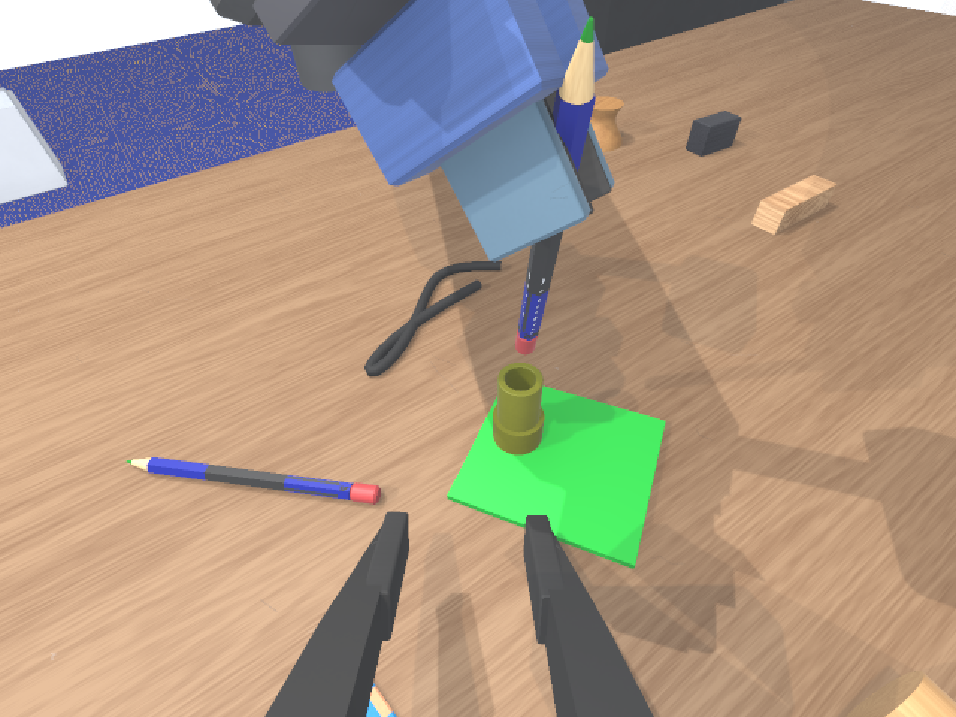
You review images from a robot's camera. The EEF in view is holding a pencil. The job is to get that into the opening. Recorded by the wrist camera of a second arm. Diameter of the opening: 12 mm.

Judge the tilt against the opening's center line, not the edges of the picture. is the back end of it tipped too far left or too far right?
right
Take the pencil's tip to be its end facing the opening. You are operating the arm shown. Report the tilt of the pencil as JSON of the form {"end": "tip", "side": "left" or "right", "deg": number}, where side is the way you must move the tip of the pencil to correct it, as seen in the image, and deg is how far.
{"end": "tip", "side": "right", "deg": 4}
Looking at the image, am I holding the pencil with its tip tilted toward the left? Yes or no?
Yes
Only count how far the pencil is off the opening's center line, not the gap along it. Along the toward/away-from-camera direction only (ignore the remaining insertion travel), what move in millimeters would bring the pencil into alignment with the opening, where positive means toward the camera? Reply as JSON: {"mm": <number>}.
{"mm": 5.2}
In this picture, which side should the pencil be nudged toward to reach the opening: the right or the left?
It should be nudged toward the left.
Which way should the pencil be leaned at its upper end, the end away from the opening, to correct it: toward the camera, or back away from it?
Back away from it
